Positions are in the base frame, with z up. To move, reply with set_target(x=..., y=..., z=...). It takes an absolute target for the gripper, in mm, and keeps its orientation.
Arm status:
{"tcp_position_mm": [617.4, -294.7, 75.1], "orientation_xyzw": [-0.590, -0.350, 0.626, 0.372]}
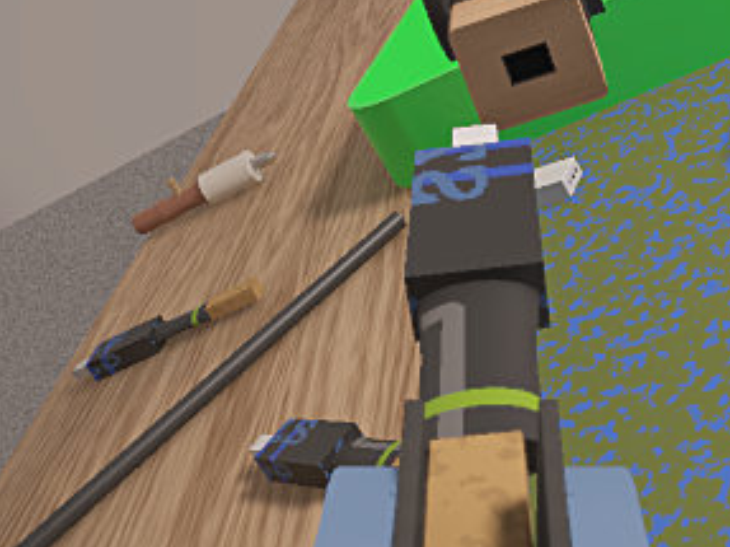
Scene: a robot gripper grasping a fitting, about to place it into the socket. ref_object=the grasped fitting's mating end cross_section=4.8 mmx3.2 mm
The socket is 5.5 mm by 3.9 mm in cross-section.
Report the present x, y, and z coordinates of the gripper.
[617.4, -294.7, 75.1]
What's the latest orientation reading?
[-0.590, -0.350, 0.626, 0.372]
